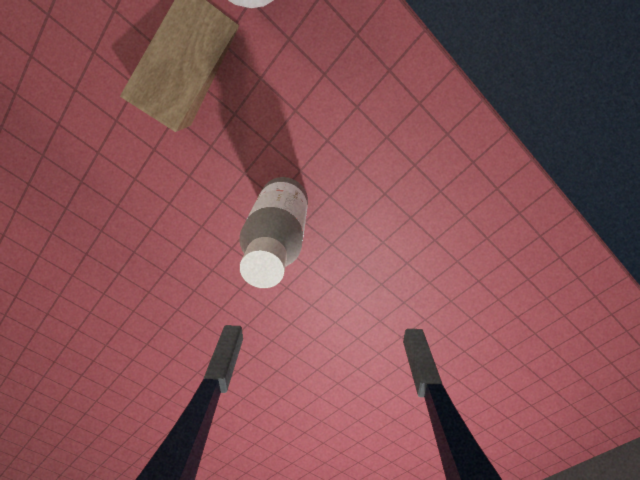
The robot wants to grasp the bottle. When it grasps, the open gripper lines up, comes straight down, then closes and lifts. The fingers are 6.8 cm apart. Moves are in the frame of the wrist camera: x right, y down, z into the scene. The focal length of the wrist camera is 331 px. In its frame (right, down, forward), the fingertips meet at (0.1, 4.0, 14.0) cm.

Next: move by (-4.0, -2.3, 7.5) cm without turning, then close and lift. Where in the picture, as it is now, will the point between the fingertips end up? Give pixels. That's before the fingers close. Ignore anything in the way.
(260, 266)

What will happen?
It's held firmly, and lifts cleanly.
